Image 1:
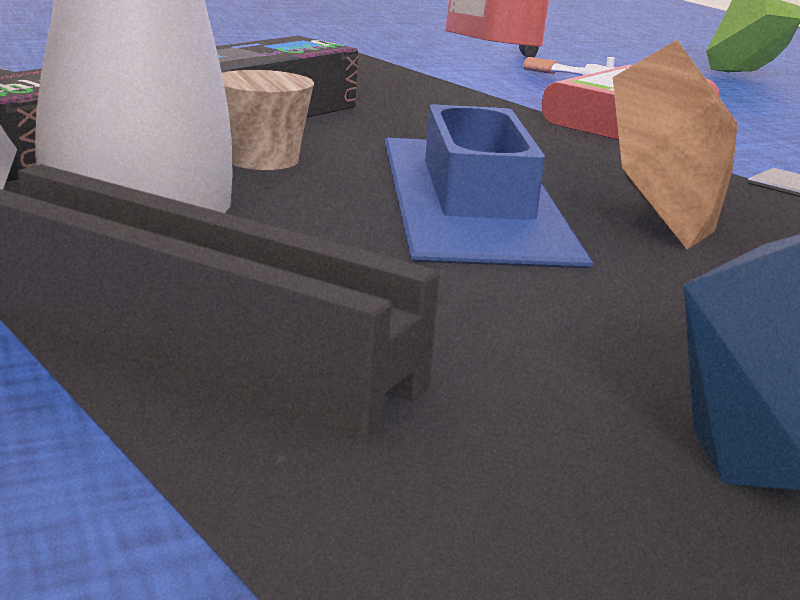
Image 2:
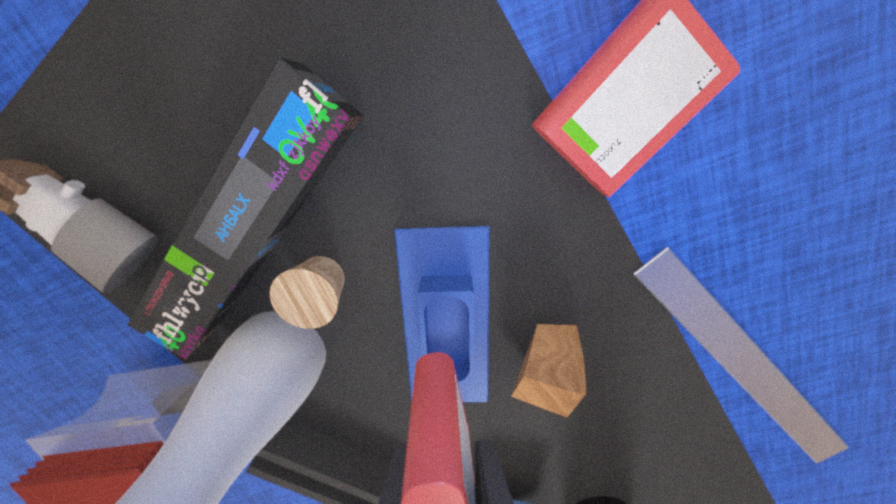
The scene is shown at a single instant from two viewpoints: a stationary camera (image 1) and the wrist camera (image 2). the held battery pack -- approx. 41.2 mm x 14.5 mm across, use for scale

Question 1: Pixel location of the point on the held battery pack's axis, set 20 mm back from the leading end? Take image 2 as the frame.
(443, 438)

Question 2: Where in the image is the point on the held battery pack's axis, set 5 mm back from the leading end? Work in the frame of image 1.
(494, 17)

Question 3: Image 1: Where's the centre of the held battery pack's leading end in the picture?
(491, 38)

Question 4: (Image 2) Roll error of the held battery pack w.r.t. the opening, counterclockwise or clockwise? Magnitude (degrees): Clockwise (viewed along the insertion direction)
9.3° counterclockwise

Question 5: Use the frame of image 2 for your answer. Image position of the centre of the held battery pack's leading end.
(442, 399)

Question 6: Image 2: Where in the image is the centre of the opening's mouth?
(447, 342)

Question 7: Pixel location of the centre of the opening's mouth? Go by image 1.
(482, 128)

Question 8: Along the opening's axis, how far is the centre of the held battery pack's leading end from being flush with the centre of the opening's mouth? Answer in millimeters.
25 mm

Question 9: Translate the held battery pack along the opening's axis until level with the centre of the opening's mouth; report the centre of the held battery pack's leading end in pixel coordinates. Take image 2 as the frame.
(444, 358)

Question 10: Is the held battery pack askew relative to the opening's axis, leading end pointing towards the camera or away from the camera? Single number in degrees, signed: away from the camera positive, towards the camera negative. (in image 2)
7.0

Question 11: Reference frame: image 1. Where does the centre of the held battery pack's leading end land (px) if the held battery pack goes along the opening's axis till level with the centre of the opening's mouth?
(481, 137)

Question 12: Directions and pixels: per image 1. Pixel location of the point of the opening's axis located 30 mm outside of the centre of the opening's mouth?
(494, 11)

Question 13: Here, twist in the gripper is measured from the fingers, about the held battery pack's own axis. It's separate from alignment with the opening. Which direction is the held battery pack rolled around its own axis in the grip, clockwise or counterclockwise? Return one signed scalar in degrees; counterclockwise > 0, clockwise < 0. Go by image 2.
10.6

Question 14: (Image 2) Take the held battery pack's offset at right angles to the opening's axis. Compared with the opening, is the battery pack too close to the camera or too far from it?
Too far

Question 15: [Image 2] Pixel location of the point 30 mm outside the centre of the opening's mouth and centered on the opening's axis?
(445, 391)

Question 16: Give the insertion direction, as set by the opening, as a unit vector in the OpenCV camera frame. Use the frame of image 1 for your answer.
[-0.07, 0.92, 0.40]
